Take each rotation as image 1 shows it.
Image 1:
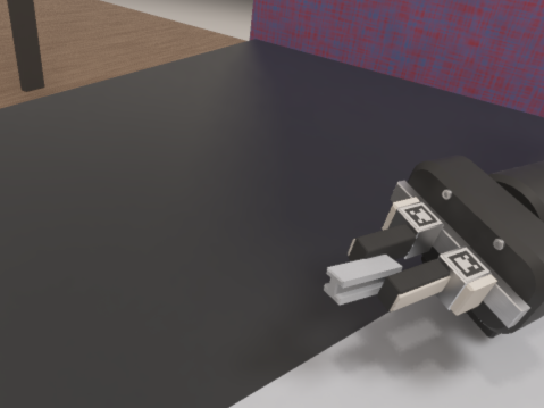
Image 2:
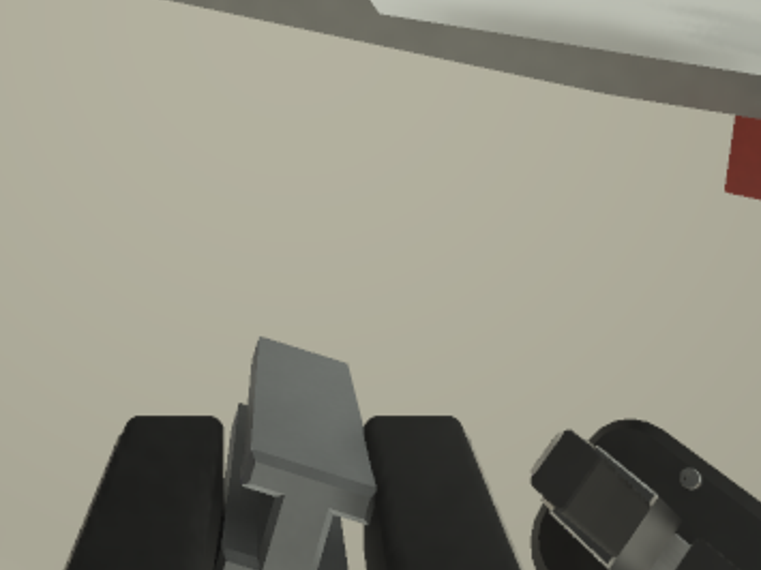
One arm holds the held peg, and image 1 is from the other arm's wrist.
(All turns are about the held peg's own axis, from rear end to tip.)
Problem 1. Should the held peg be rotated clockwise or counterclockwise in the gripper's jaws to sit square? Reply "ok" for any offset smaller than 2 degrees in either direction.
Clockwise
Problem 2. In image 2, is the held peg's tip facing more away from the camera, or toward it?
Away
